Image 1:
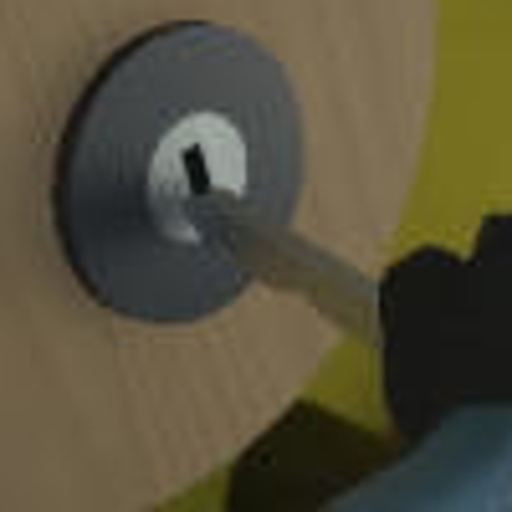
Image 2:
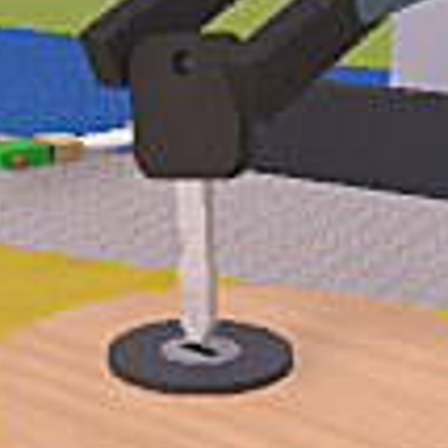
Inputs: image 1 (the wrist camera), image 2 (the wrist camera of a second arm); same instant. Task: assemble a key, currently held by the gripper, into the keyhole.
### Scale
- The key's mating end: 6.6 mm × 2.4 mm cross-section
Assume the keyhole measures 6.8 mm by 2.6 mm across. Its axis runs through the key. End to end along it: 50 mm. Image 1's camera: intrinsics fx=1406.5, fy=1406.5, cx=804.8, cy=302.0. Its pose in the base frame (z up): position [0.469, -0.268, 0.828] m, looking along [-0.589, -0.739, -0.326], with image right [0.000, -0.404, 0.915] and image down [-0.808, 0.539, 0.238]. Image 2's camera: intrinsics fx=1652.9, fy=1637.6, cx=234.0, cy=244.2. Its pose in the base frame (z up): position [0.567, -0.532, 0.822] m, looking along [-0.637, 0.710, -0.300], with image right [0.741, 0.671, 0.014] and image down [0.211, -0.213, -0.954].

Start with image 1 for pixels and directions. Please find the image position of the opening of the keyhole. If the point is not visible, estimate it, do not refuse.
(198, 177)

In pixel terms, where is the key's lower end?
(194, 204)

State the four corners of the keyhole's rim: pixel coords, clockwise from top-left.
(179, 153), (199, 140), (216, 201), (197, 213)

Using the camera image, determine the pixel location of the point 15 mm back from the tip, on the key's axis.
(306, 275)

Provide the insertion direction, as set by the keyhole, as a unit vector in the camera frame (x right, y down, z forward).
[-0.91, -0.24, 0.33]

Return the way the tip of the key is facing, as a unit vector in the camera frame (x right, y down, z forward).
[-0.83, -0.47, 0.30]

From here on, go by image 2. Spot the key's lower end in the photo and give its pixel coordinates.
(199, 341)

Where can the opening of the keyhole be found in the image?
(200, 349)

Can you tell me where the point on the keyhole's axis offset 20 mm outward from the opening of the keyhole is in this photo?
(201, 231)

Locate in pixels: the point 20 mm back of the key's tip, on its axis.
(194, 218)

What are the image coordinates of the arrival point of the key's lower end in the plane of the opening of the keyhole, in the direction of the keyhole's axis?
(199, 343)

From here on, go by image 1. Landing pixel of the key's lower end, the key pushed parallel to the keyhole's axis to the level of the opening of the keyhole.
(190, 203)

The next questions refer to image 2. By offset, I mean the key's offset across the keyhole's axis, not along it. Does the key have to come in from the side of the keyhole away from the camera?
Yes

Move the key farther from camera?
No

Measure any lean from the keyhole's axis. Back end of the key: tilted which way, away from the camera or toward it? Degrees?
Away from the camera, 14°

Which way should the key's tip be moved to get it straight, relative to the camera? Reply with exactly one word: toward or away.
away
